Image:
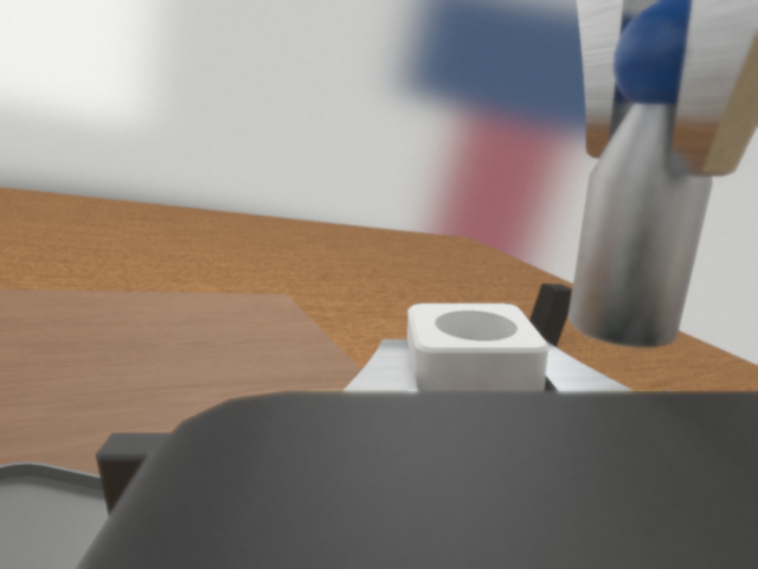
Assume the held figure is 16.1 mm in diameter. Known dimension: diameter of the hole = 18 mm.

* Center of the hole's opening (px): (475, 324)
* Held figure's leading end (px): (620, 327)
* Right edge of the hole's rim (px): (517, 329)
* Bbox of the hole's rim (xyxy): [434, 310, 517, 341]
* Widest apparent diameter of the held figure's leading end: 104 px
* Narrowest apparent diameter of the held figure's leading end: 34 px
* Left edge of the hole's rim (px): (435, 319)
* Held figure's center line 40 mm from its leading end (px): (670, 60)
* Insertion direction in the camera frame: [0.00, 0.95, 0.30]
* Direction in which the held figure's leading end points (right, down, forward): [-0.01, 0.94, 0.34]
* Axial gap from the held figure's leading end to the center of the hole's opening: 10.4 mm
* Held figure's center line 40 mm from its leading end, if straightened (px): (662, 61)
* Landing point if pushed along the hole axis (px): (611, 383)
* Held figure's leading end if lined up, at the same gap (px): (478, 279)

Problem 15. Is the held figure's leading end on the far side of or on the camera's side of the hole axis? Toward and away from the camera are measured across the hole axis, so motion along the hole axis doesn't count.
Camera's side

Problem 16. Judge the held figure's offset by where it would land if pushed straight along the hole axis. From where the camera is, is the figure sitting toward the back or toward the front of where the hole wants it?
front

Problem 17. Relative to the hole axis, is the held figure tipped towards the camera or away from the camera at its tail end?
Towards

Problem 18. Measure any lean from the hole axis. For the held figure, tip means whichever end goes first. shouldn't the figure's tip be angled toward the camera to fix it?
yes

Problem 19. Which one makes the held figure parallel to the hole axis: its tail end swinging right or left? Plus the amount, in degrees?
Left, 1°
